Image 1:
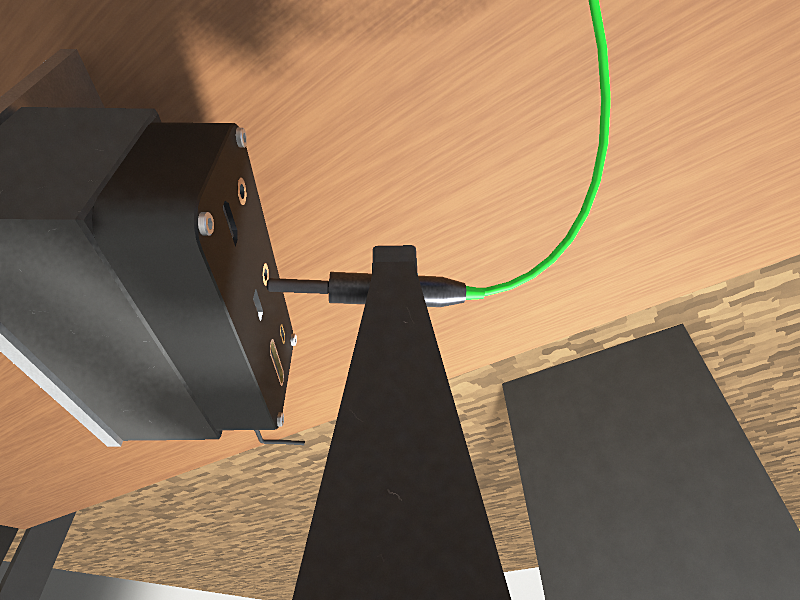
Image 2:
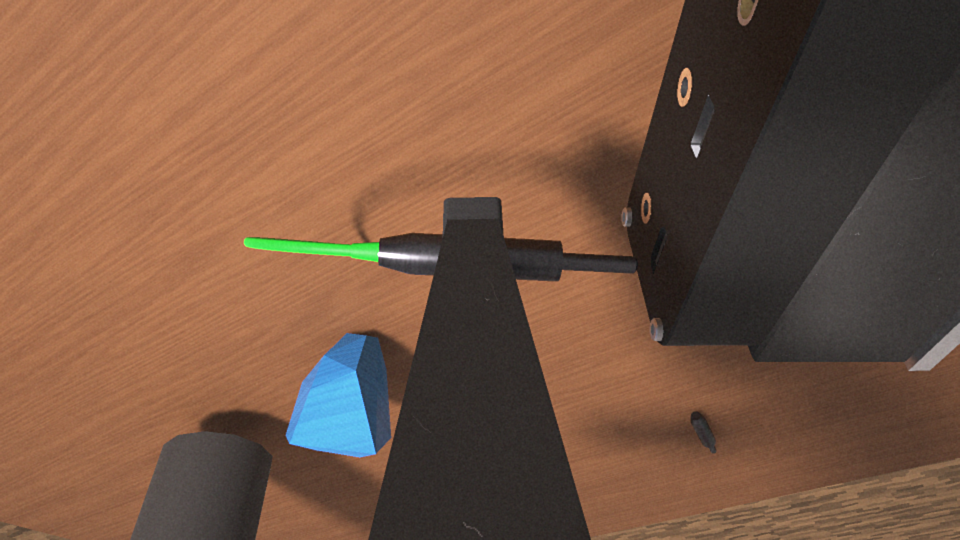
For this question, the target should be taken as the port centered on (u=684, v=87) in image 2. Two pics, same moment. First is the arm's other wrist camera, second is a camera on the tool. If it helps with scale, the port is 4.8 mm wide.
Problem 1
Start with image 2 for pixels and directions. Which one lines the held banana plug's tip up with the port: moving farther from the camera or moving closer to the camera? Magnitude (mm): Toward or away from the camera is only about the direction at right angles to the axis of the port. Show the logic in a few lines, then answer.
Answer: Image 2: leading end at (635, 265), port at (684, 87)
Image 1: leading end at (267, 284), port at (265, 274)
Let g be the gap along the axis, d the offset away from image 2's camera, and s the offset downward in image 2
s ≈ 40.4 mm
In image 2 it looks 6.4 mm out along the axis: 0.94 g + 0.34 d - 0.05 s = 6.4
In image 1 it looks 3.0 mm across the axis (down is positive): -1.0 d - 0.09 s = 3.0
Solving: g = 11.4 mm, d = -6.6 mm
=> farther, 6.6 mm

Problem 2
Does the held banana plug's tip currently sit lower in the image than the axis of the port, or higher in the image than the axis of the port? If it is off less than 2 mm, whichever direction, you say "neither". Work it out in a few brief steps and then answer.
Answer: Leading end at (635, 265), port at (684, 87)
Gap along the axis ≈ 11.2 mm
Pushed straight in, it lands at (684, 265)
Its miss has a component of 178.0 px down in the image
Scale that way ≈ 4.41 px/mm
Offset = 178.0 / 4.41 = 40.4 mm
=> lower

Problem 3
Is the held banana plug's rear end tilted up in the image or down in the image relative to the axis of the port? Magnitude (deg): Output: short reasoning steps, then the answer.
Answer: Leading end at (635, 265)
50 mm back along its center line: (416, 253)
If it were straight, that would be at (417, 264)
The difference has a component of 11.8 px up in the image
At about 4.41 px/mm, that's 11.8 / 4.41 = 2.7 mm
Its rear end leans asin(2.7 / 50) = 3° that way, so its leading end points down in the image
=> up, 3 deg

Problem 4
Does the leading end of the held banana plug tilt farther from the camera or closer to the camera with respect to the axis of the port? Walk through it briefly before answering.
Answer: If it were straight, the held banana plug would be seen about 74° from end-on
It's seen about 71° from end-on
Its rear end leans 74 - 71 = 3° closer to the camera, so its leading end points farther from the camera
=> farther
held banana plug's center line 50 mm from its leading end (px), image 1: (437, 291)
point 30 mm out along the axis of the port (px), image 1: (344, 274)
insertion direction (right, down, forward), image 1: [-1.00, 0.00, -0.04]
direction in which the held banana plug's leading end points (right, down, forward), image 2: [1.00, 0.05, 0.08]
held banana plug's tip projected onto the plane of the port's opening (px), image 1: (228, 284)

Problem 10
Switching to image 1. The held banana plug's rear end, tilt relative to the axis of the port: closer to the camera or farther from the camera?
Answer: farther

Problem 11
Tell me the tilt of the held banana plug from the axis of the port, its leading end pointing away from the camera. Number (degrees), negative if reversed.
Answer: -3
